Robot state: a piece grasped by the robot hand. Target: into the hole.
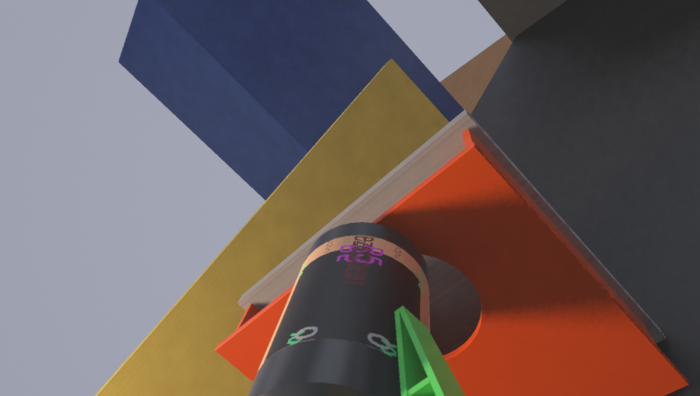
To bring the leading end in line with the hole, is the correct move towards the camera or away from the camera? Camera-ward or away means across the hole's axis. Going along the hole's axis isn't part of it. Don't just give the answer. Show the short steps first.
Leading end at (366, 274), hole at (411, 312)
Gap along the axis ≈ 2.0 mm
Pushed straight in, it lands at (366, 271)
Its miss has a component of 34.9 px towards the camera
Scale that way ≈ 2.17 px/mm
Offset = 34.9 / 2.17 = 16.1 mm
So: Away

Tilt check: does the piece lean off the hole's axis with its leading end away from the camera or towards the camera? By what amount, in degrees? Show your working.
If it were straight, the piece would be seen about 34° from end-on
It's seen about 34° from end-on
Its rear end leans 34 - 34 = 0°
So: 0°
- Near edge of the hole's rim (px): (419, 254)
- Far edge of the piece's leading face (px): (362, 319)
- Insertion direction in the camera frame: [0.14, -0.41, 0.90]
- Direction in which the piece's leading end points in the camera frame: [0.14, -0.41, 0.90]
